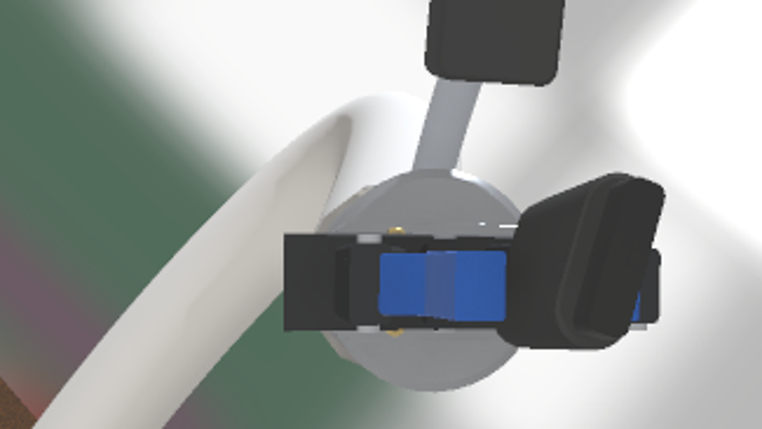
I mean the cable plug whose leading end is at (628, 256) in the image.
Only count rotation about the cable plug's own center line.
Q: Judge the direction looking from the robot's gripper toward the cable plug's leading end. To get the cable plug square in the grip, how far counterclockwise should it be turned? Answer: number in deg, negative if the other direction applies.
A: -17
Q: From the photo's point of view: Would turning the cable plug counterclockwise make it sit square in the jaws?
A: yes
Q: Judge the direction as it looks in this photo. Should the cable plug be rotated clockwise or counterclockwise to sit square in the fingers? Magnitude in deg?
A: 17° counterclockwise
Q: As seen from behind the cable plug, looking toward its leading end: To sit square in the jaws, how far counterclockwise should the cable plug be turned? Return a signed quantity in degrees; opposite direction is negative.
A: -17
